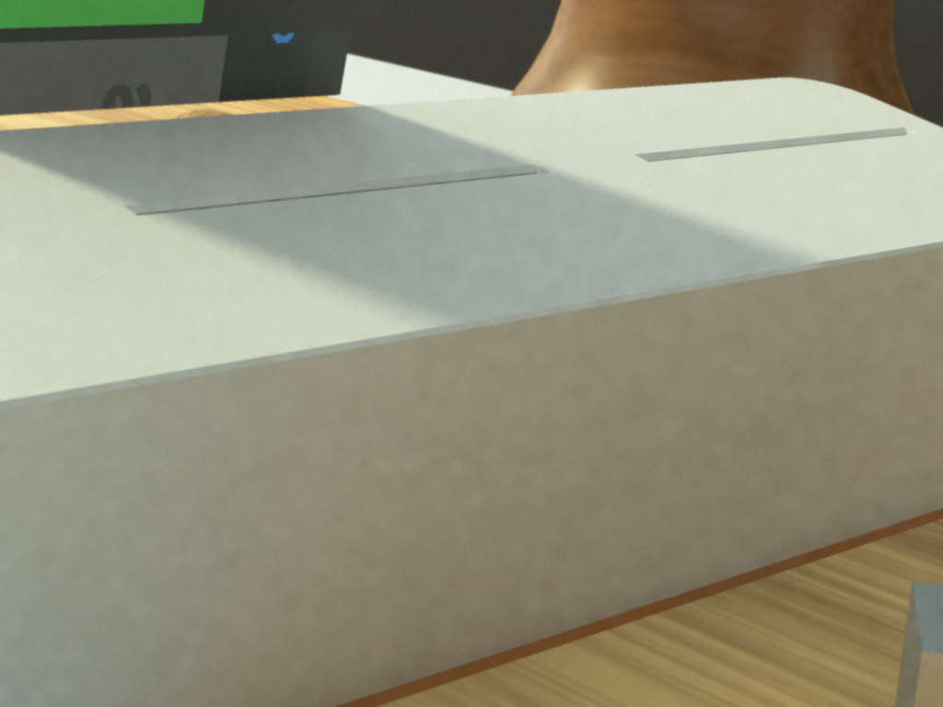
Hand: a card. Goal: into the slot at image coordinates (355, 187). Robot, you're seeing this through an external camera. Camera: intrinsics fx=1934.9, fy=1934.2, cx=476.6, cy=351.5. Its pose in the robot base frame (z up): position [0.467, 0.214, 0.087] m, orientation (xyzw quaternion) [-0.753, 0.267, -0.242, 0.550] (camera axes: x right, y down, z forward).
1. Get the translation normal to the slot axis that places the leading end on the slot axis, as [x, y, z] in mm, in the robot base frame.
[9.0, -26.4, -4.8]
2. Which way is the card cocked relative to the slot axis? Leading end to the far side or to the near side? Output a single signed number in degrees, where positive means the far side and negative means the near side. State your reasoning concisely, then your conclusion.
If it were straight, the card would be seen about 72° from end-on
It's seen about 72° from end-on
Its rear end leans 72 - 72 = 0°
Answer: 0
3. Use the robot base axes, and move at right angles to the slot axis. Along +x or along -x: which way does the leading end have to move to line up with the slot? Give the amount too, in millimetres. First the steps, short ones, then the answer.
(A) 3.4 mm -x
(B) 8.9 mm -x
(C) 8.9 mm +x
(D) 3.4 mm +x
Move right ≈ 23.5 mm, along [0.79, -0.60, -0.11]
Move to the far side ≈ -15.8 mm, along [0.61, 0.78, 0.14]
x: 23.5 × 0.79 + -15.8 × 0.61 = 8.9 mm
Answer: C
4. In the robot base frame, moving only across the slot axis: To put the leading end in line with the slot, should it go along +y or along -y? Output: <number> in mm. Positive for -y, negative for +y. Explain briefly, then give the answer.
Move right ≈ 23.5 mm, along [0.79, -0.60, -0.11]
Move to the far side ≈ -15.8 mm, along [0.61, 0.78, 0.14]
y: 23.5 × -0.6 + -15.8 × 0.78 = -26.4 mm
Answer: 26.4
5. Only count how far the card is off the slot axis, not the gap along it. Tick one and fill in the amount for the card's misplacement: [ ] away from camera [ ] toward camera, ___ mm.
Away from camera, 15.8 mm
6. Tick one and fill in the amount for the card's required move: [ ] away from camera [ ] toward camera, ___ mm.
Toward camera, 15.8 mm
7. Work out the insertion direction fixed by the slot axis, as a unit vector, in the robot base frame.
[0.00, 0.18, -0.98]
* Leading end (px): [148, 106]
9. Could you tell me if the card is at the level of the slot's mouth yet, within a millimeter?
Yes
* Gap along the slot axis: 0.1 mm
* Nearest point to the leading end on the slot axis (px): [355, 186]
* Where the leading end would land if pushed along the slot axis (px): [148, 107]
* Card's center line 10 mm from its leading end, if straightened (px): [159, 20]
